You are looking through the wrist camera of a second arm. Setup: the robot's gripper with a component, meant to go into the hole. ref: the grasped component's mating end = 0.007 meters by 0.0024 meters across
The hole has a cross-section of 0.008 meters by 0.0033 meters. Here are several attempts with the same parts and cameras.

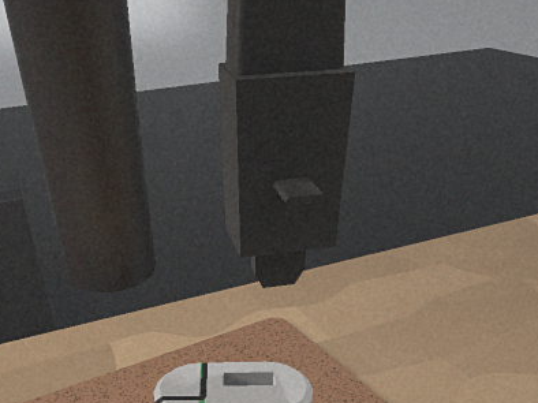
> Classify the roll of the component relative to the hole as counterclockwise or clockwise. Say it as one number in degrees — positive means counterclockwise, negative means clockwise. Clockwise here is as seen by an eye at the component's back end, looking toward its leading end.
+12
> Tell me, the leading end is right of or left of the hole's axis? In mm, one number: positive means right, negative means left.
+4
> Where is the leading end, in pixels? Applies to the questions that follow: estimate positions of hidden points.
(277, 283)

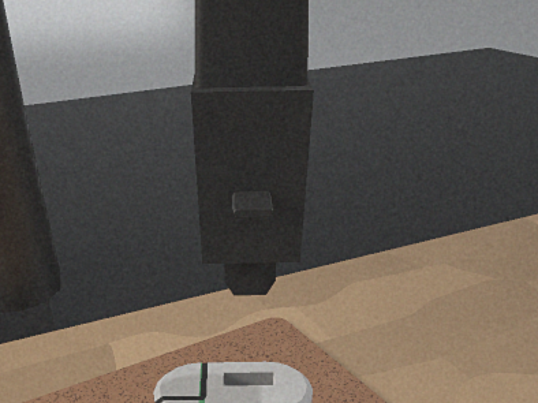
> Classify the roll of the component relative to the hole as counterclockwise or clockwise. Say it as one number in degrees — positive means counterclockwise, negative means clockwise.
0
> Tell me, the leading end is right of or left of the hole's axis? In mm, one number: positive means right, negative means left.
0
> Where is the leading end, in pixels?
(249, 292)

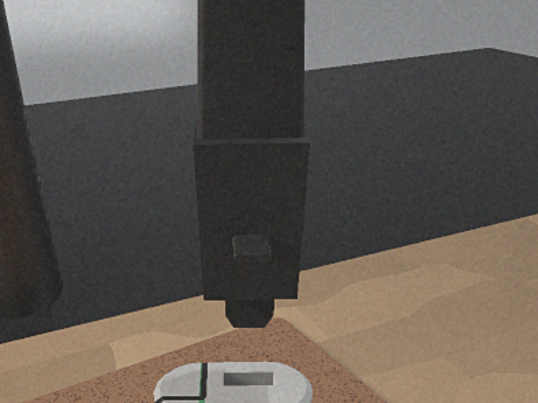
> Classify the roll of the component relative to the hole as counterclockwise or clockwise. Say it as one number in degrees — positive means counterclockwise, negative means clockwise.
0
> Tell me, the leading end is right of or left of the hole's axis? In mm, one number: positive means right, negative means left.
0
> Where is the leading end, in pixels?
(249, 324)

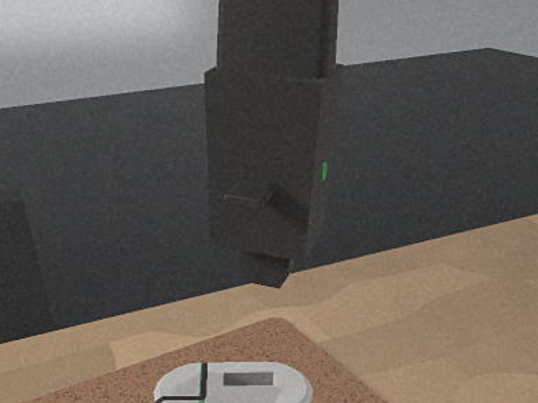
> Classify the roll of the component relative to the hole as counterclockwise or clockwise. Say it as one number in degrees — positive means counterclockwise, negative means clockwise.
-22
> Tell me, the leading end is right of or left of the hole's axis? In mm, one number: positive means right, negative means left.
+2
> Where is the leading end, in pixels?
(265, 283)
